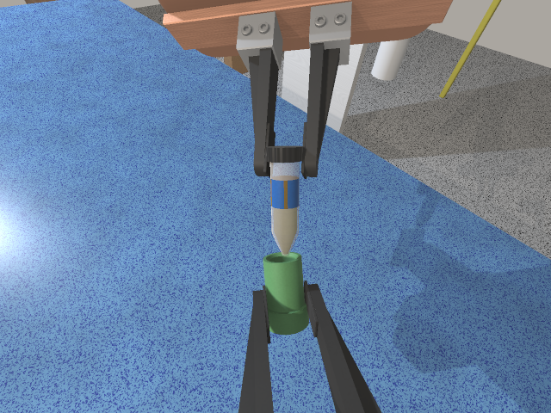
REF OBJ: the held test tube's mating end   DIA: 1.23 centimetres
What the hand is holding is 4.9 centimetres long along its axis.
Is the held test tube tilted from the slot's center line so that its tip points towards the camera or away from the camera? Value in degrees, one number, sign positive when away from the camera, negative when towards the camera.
11.0
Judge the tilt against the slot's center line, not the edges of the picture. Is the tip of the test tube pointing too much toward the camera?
No
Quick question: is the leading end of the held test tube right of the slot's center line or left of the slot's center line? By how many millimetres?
2 mm right
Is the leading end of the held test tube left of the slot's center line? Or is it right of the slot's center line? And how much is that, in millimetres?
2 mm right
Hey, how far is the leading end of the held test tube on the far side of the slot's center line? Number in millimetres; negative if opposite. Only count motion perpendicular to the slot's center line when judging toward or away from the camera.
-3
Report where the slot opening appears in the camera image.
(282, 257)
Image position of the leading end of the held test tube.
(285, 254)
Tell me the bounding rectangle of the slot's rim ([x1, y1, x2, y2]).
[268, 253, 295, 261]
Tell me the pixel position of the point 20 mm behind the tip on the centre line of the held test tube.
(285, 213)
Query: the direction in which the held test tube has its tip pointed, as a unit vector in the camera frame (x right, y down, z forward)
[0.02, 0.96, 0.28]
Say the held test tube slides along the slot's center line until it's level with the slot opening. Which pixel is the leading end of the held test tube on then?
(285, 258)
